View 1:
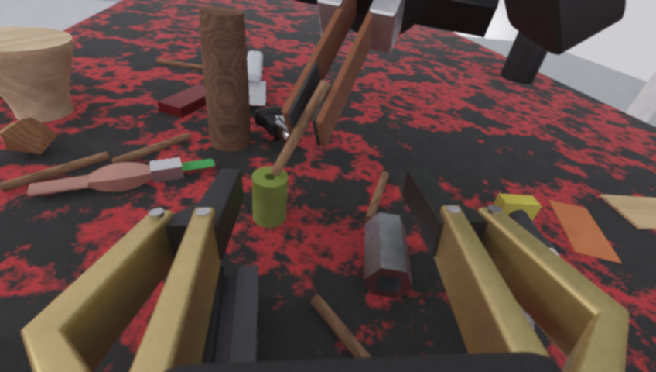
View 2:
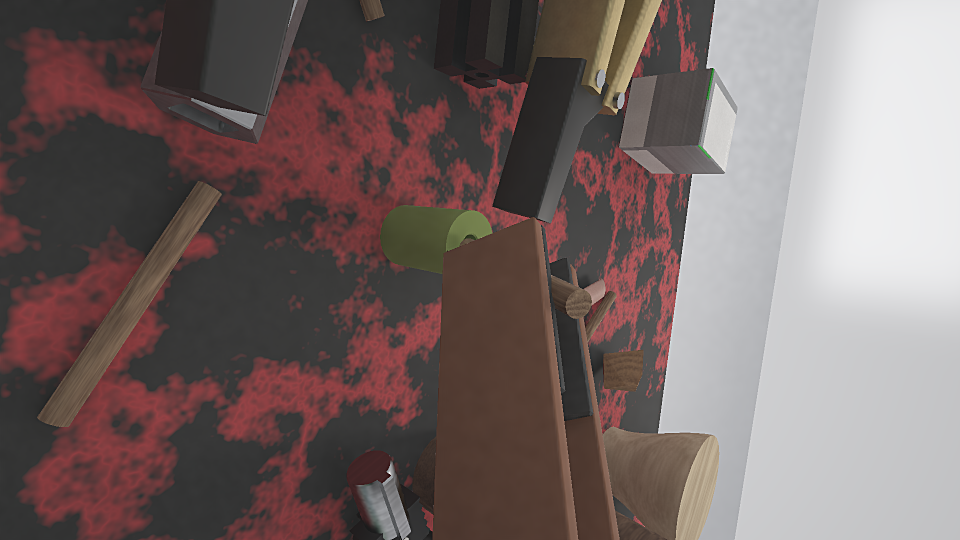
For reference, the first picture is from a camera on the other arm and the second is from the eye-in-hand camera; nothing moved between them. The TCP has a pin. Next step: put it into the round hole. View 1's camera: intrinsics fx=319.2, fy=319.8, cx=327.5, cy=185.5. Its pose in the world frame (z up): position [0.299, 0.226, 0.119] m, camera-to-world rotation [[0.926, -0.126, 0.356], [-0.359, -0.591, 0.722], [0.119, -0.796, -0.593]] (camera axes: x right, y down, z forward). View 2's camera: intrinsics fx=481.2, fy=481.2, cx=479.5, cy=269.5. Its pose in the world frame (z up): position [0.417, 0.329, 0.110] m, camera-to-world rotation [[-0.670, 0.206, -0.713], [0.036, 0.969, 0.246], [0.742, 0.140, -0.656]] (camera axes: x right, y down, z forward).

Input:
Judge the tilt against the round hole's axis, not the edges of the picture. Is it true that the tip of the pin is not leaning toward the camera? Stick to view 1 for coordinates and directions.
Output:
No
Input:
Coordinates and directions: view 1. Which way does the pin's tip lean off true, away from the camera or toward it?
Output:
Toward
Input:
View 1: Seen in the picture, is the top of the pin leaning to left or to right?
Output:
right
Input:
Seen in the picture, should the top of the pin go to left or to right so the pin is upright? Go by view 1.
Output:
left
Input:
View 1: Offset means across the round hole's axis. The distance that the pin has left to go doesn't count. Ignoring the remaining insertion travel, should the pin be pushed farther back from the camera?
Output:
No.
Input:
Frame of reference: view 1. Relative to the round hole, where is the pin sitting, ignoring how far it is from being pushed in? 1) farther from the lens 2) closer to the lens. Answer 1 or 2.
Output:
1
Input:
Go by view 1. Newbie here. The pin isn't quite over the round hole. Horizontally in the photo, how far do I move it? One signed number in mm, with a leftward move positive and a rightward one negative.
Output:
+2.3 mm
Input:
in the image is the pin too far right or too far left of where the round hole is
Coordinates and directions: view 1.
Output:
too far right
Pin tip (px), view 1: (275, 173)
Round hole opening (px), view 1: (270, 176)
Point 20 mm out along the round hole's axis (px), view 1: (270, 140)
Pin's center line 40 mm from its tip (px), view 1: (315, 102)
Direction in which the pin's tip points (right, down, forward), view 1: [-0.51, 0.77, 0.37]
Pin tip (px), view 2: (468, 247)
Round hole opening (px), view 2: (470, 244)
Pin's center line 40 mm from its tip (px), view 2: (548, 288)
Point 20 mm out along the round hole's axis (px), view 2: (534, 254)
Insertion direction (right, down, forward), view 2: [-0.74, -0.14, 0.66]
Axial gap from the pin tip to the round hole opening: 1.4 mm
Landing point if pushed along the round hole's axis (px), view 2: (464, 247)
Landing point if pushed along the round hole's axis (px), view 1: (275, 175)
